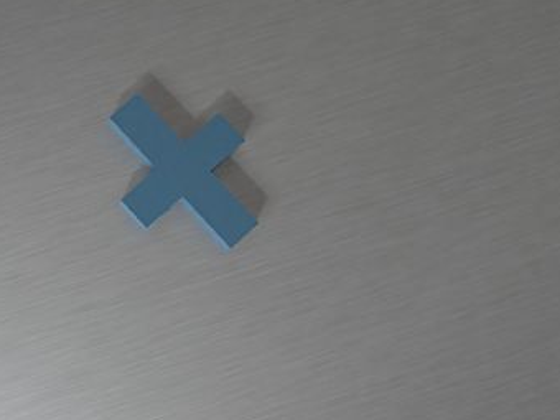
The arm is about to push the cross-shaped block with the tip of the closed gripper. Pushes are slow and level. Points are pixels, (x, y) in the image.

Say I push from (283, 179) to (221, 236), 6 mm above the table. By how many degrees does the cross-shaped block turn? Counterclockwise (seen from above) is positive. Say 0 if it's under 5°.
-26
